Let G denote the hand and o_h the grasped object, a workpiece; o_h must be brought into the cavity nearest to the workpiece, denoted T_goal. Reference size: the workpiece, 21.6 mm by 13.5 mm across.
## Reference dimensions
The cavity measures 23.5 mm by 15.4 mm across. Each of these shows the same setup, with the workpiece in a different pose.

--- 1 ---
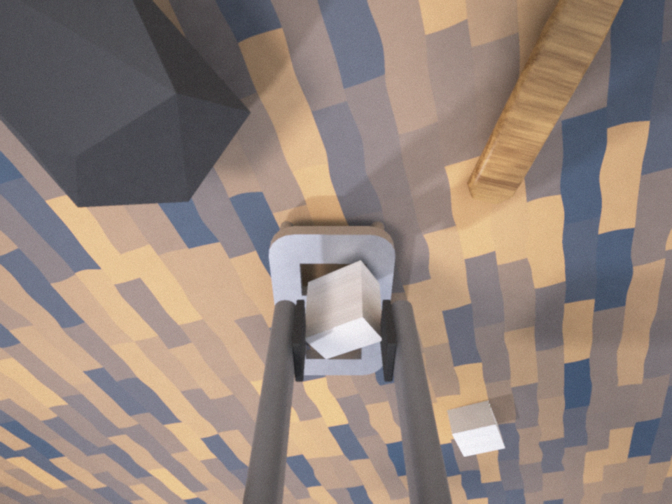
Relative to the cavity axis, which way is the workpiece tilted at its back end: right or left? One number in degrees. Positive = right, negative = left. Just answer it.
-1
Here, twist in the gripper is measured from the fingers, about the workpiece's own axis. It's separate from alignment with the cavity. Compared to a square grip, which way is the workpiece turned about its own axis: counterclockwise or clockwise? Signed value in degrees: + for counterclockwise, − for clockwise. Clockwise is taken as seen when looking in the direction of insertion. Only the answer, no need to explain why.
32
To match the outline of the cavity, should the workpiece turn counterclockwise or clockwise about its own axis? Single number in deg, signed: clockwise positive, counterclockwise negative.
32
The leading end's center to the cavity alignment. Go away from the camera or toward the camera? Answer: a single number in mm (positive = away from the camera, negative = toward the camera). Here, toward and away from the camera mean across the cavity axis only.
0
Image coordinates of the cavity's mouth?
[333, 280]
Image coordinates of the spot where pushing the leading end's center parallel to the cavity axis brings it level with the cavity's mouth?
[343, 279]

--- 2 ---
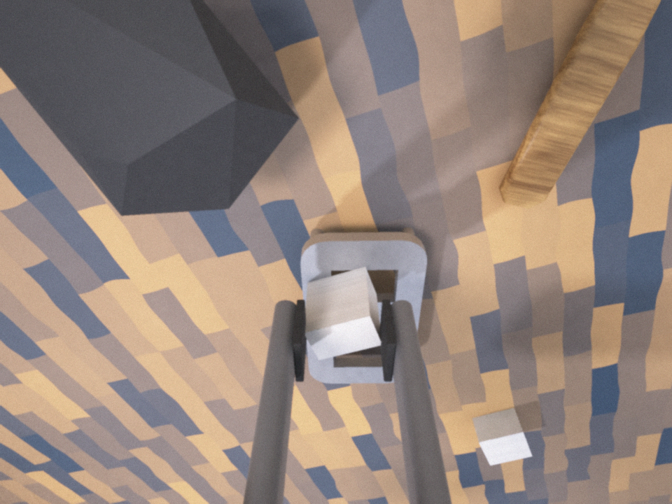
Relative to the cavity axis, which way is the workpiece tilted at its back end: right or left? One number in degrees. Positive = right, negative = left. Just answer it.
0
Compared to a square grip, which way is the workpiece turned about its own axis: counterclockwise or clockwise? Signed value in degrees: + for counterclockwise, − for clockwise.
20
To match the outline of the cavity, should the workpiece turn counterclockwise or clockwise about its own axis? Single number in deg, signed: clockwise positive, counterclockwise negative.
19
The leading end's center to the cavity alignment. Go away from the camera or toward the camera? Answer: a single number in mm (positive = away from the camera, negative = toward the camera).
0
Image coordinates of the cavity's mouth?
[364, 286]
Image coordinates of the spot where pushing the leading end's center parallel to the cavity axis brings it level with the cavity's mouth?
[342, 288]

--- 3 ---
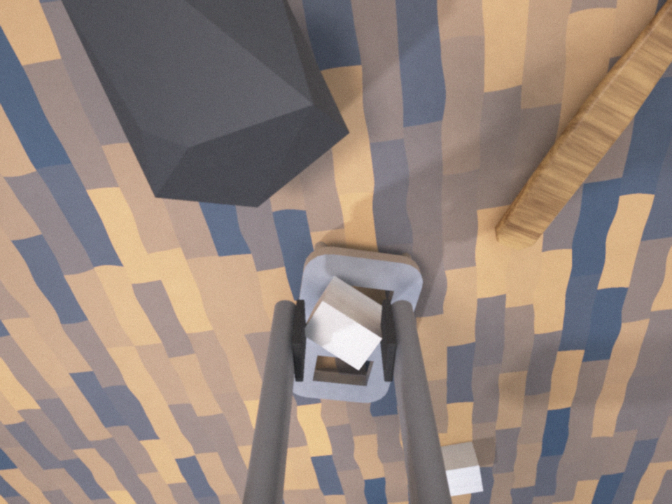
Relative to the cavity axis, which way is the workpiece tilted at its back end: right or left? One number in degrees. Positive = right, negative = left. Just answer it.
-8
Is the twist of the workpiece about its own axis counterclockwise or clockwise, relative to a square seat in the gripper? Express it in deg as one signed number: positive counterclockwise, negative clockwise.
-31
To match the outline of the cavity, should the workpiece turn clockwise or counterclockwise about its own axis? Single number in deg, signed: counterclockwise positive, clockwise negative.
21
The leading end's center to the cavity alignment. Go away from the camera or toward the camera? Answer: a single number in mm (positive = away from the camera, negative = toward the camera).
3
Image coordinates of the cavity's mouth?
[359, 303]
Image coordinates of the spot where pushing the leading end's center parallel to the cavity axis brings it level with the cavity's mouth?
[349, 298]
